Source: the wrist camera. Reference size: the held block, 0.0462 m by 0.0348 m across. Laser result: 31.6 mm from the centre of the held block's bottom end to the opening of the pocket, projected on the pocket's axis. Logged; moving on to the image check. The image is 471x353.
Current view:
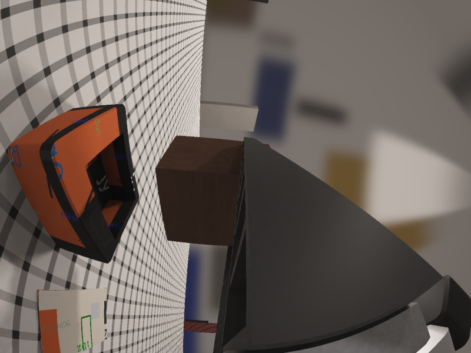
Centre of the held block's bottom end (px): [169, 188]
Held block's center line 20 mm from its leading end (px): [206, 191]
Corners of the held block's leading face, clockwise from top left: [175, 137], [177, 199], [166, 238], [155, 168]
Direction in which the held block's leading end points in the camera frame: [-0.99, -0.09, -0.10]
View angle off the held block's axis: 76°
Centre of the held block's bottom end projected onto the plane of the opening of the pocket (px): [118, 183]

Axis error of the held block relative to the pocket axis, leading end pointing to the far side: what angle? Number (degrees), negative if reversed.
0

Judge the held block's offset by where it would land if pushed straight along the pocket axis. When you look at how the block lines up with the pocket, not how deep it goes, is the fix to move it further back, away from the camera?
No
